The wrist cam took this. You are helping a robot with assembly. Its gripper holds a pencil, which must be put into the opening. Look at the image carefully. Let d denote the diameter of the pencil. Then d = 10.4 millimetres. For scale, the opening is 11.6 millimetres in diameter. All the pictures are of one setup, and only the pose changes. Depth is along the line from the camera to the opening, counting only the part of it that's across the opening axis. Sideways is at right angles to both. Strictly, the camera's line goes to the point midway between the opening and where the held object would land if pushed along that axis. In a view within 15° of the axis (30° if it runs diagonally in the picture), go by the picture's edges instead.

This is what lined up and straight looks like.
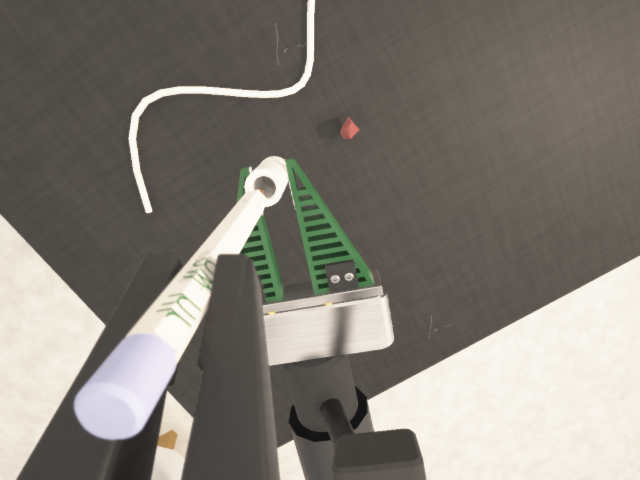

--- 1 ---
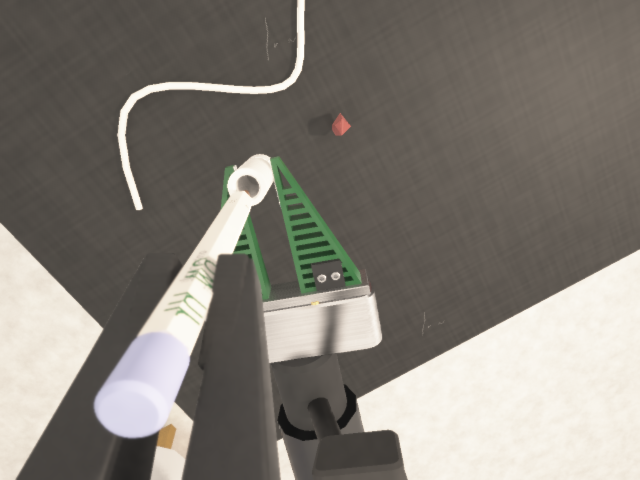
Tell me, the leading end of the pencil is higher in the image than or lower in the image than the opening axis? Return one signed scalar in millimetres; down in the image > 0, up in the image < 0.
+1.5

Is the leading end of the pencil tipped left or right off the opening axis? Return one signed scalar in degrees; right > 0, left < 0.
-4.3

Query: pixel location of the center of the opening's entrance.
(246, 187)

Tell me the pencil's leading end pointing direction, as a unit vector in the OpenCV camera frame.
[-0.05, -0.34, 0.94]

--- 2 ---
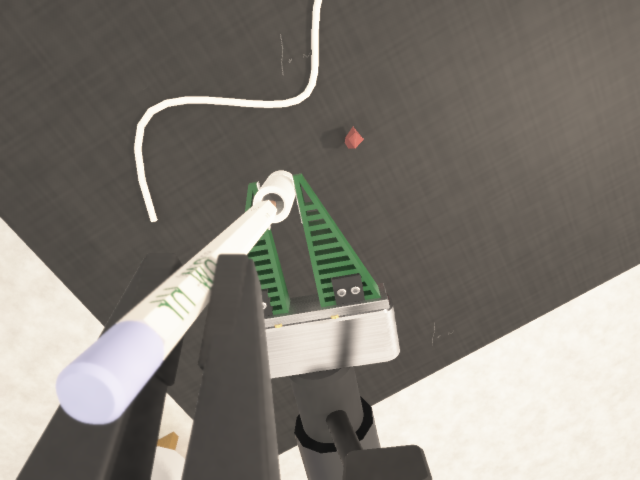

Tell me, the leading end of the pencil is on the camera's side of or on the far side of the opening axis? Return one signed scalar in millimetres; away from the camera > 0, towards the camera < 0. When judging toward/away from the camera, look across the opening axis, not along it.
-2.6

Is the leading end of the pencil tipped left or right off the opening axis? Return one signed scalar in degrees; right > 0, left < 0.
+4.5

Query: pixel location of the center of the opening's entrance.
(272, 205)

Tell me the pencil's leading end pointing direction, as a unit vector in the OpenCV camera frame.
[0.08, -0.28, 0.96]

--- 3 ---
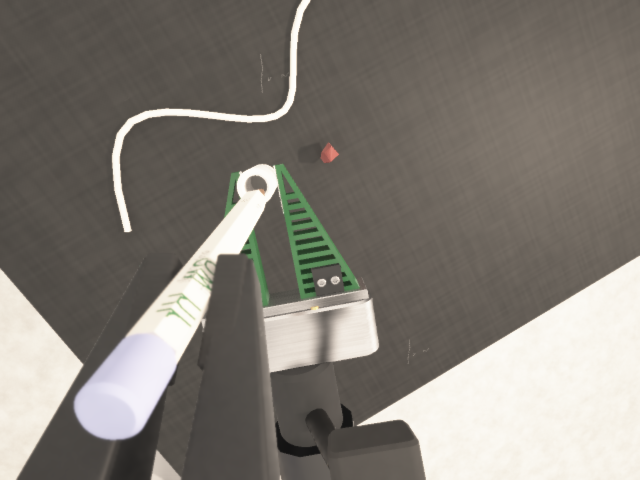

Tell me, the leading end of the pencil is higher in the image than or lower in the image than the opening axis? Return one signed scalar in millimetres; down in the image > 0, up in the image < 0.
+0.1

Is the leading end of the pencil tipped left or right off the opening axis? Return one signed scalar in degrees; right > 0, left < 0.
+4.0

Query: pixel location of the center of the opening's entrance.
(255, 187)

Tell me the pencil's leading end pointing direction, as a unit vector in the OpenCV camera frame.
[0.02, -0.34, 0.94]

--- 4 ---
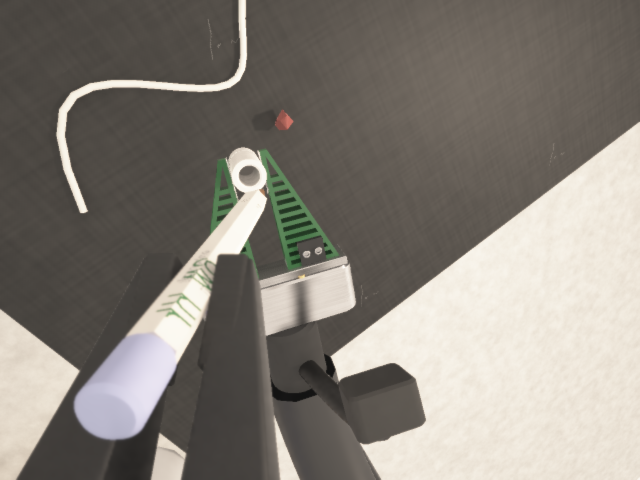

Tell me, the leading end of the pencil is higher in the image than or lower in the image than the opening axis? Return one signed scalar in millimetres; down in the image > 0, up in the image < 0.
+0.4

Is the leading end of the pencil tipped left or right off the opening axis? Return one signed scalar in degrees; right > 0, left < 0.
+15.8

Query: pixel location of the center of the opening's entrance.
(249, 176)

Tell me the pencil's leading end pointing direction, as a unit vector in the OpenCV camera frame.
[0.02, -0.34, 0.94]

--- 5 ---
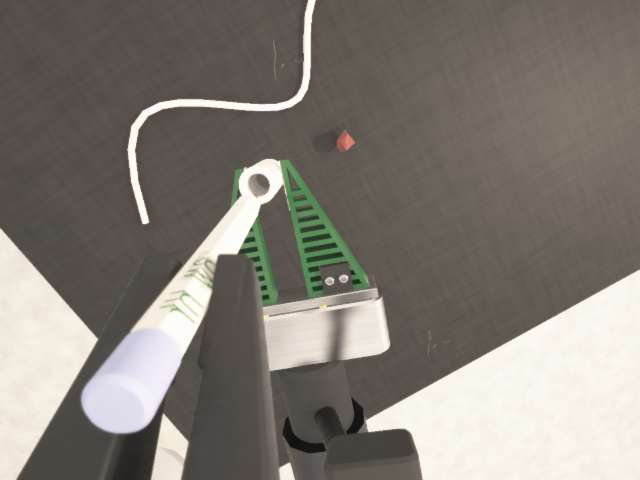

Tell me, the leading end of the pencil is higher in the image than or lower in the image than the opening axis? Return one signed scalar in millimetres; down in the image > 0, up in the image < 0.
+3.8

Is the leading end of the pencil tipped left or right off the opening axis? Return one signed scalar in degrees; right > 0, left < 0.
-1.9

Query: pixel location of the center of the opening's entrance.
(257, 185)

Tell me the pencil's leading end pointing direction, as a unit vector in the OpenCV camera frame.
[-0.01, -0.32, 0.95]

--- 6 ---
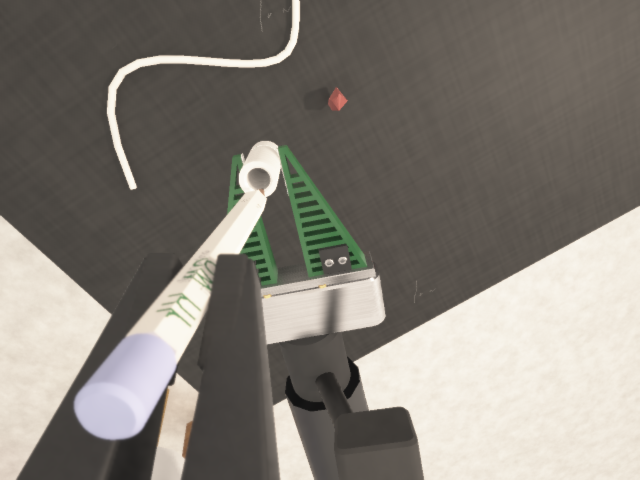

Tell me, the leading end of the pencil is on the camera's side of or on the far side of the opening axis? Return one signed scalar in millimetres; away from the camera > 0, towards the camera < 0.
+2.7

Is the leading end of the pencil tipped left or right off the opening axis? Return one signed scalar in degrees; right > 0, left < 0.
+4.9

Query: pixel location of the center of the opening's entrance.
(258, 180)

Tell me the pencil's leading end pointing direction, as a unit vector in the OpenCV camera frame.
[0.02, -0.34, 0.94]

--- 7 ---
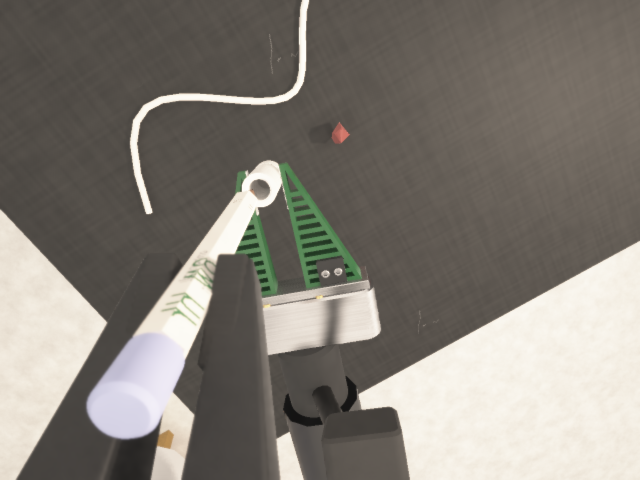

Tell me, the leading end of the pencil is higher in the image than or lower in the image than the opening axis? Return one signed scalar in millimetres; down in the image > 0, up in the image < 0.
-4.7

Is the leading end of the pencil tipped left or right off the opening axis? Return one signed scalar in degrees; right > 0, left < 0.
-2.1

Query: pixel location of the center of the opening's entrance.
(259, 190)

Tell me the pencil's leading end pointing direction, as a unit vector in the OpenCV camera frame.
[-0.03, -0.34, 0.94]
